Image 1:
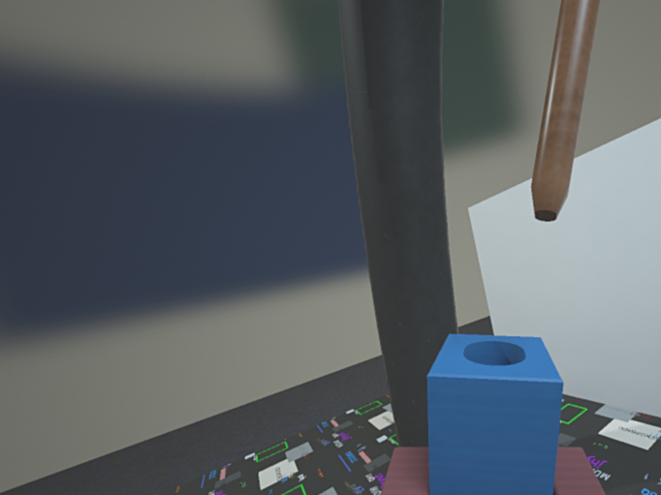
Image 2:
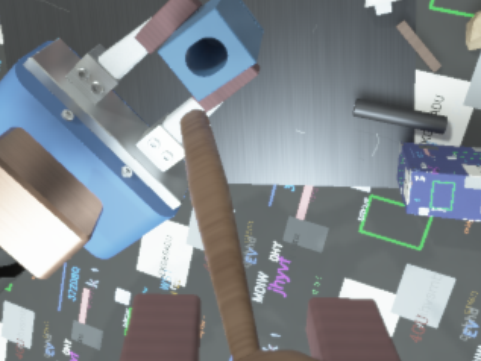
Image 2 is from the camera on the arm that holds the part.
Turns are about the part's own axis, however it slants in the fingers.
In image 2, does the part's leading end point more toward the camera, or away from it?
away
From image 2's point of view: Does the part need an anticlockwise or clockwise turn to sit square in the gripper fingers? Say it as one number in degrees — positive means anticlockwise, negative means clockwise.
-27
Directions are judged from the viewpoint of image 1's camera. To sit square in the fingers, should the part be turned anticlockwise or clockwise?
anticlockwise
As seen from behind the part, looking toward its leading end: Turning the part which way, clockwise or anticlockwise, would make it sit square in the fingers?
clockwise
